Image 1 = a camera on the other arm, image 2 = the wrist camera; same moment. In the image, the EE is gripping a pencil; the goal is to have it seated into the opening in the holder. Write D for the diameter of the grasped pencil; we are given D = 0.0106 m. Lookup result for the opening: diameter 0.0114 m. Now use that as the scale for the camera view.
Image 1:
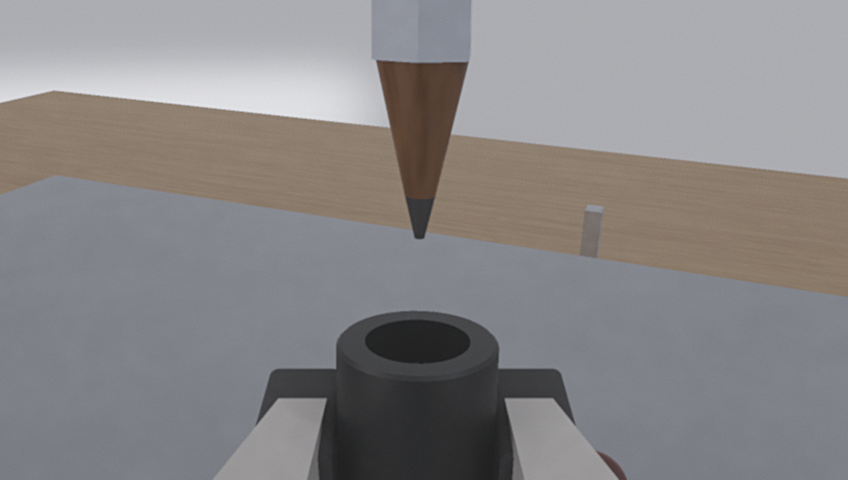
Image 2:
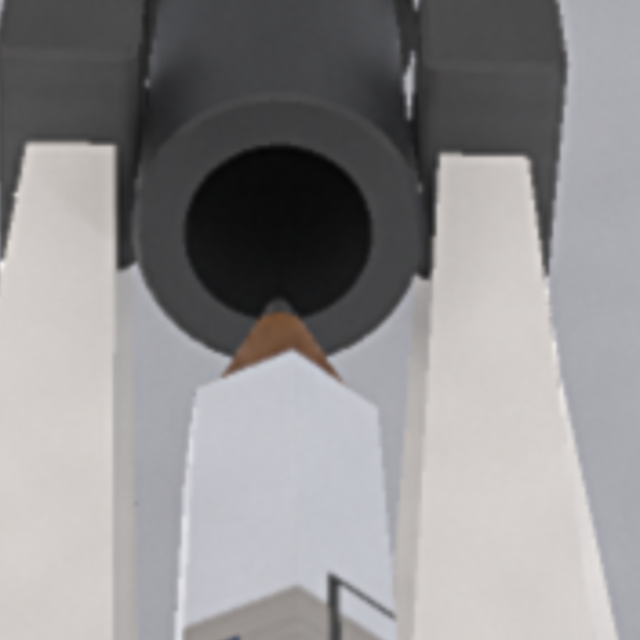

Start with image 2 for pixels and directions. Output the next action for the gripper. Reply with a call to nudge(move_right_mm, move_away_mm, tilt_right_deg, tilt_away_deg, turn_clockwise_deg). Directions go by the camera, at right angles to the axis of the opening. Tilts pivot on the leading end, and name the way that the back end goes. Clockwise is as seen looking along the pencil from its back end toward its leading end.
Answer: nudge(0.0, 0.0, 0, 0, 0)
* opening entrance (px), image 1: (417, 340)
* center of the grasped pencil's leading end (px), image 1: (419, 237)
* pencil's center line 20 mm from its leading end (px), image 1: (422, 37)
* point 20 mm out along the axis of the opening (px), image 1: (420, 156)
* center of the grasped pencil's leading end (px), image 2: (279, 308)
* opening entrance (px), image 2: (278, 234)
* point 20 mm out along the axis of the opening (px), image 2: (279, 369)
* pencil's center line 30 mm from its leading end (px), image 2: (281, 555)
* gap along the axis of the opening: 11.5 mm
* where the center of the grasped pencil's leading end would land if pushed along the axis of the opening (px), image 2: (278, 234)
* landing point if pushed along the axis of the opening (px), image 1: (417, 340)
